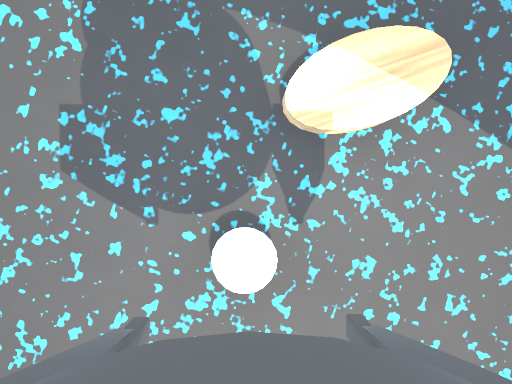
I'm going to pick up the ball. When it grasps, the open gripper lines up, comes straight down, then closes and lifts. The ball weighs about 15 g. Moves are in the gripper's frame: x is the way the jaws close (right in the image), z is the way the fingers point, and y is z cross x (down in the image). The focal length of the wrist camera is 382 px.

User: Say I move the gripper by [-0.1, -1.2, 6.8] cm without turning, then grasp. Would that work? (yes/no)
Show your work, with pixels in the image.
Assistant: Open fingertips: [179, 260] and [311, 258]
Their height above the table: 2.1 cm
Way in: clear.
The fingers overlap it by 1.6 cm from their tips.
Width at the pads: 3.5 cm
Once gripped, the pads press on it about 10° from head-on.
Weight: about 15 g
Center of mass: [244, 259], 0.1 cm horizontally from the middle of where it's gripped
The pads can hold that.
Answer: yes

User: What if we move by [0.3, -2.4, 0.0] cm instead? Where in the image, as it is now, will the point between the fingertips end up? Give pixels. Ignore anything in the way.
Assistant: [255, 264]

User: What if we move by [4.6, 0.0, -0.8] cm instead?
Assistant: [378, 333]
